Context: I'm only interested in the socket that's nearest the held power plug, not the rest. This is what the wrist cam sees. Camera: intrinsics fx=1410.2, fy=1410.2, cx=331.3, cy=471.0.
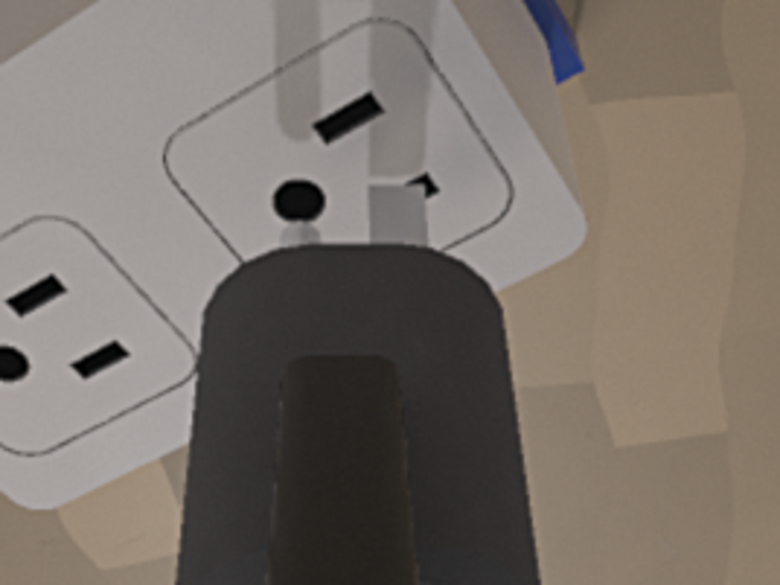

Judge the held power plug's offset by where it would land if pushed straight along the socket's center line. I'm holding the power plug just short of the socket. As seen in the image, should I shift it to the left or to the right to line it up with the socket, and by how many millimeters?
To the left, 1.2 mm
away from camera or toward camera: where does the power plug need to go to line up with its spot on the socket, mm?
toward camera, 3.1 mm
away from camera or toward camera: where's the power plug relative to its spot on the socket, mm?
away from camera, 3.1 mm
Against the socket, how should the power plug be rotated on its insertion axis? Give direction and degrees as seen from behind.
Anticlockwise 32°
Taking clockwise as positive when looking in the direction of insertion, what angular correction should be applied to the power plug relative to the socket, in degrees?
-32°
